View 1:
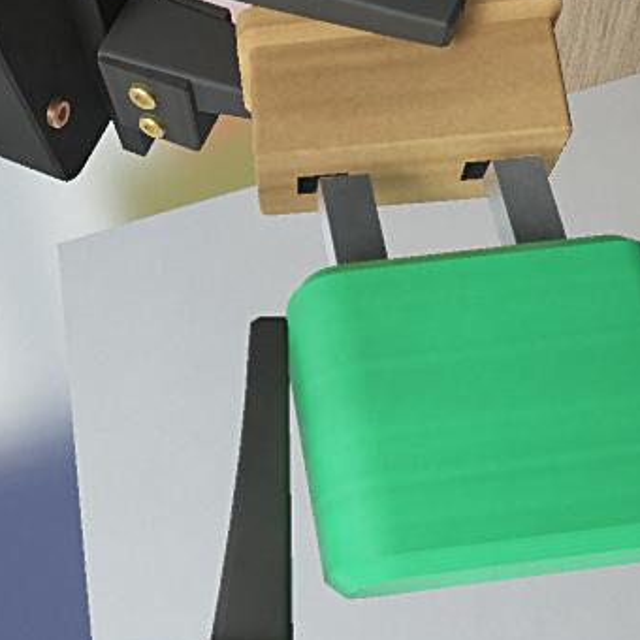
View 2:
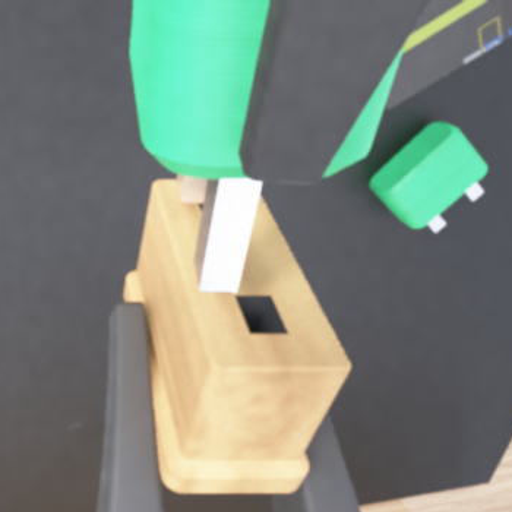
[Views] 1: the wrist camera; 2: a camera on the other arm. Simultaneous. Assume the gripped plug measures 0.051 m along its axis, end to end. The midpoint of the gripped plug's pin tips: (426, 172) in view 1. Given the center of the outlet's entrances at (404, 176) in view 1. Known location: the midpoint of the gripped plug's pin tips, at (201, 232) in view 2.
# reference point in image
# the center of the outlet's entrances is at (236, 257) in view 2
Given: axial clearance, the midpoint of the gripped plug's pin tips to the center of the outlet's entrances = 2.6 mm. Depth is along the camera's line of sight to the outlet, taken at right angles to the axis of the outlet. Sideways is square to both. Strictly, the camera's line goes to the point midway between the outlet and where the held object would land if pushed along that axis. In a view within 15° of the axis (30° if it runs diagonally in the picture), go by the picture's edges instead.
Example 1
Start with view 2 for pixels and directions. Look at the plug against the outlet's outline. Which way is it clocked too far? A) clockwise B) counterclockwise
A
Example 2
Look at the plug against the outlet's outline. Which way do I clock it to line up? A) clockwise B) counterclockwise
B
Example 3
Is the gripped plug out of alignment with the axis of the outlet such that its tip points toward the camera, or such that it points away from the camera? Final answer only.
toward
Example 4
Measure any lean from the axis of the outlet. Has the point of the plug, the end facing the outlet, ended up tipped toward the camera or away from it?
Toward the camera
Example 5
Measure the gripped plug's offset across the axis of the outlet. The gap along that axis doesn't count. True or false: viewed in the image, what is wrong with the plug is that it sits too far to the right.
False
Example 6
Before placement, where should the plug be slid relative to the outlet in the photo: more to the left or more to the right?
It should be slid more to the right.
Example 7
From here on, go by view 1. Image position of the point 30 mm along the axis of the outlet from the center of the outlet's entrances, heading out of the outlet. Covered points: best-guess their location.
(428, 388)
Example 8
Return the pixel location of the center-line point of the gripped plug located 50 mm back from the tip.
(525, 563)
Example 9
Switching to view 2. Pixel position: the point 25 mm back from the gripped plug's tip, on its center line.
(239, 20)
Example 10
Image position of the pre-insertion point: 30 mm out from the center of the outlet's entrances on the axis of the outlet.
(316, 7)
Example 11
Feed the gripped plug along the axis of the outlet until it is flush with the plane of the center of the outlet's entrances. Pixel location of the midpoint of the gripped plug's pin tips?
(197, 249)
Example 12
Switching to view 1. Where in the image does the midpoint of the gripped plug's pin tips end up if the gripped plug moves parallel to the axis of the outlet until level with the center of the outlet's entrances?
(423, 155)
